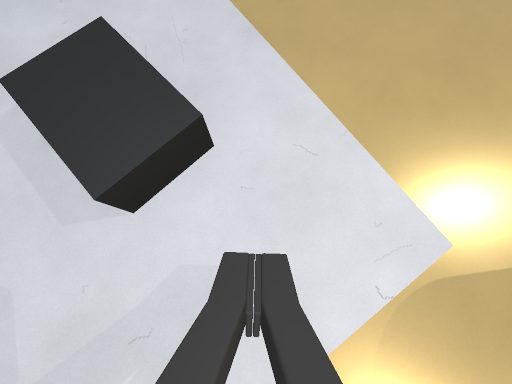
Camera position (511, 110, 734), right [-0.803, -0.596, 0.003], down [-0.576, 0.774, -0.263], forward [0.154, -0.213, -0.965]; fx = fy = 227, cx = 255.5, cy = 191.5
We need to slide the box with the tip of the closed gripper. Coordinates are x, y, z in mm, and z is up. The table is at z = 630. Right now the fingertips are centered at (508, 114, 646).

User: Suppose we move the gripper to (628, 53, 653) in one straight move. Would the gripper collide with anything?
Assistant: Yes

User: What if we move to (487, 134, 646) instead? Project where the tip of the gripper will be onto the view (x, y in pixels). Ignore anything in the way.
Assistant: (269, 355)

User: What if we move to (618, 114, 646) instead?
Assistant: (58, 112)

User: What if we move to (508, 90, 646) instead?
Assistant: (291, 214)
